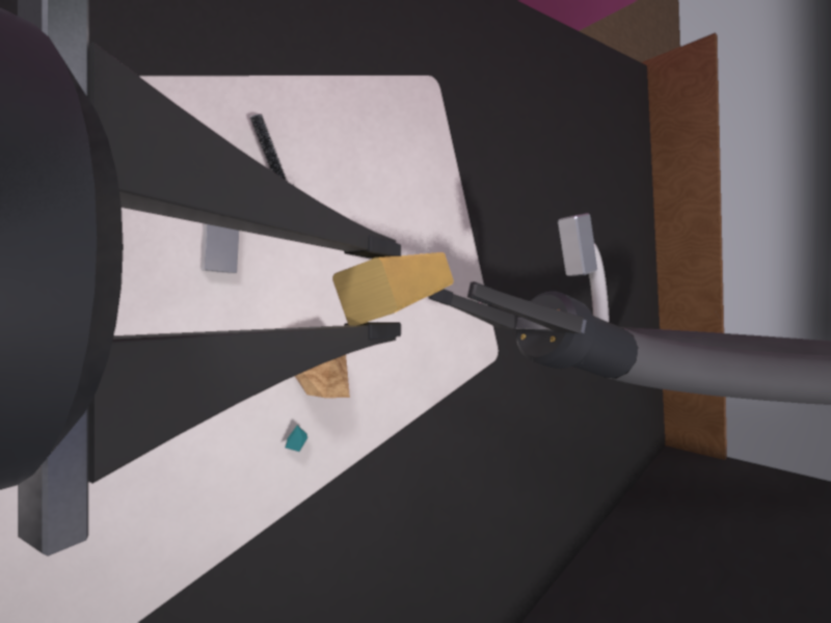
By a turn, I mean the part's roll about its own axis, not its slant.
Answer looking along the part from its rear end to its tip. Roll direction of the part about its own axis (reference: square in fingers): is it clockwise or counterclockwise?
Counterclockwise
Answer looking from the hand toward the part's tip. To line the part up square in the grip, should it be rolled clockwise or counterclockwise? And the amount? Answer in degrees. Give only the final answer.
Clockwise, 17°
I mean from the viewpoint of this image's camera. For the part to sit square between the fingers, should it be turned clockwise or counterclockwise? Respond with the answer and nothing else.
Clockwise
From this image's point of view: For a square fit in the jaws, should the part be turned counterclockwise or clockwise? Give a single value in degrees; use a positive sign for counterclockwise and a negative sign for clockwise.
-17
